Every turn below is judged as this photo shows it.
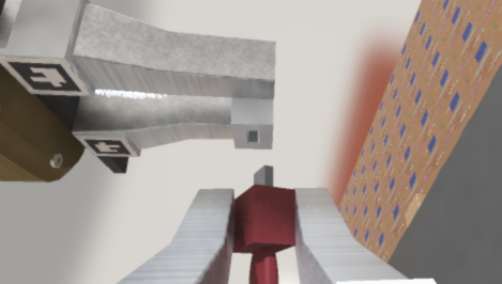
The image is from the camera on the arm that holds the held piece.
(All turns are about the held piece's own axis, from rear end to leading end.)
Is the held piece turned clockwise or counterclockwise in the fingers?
clockwise
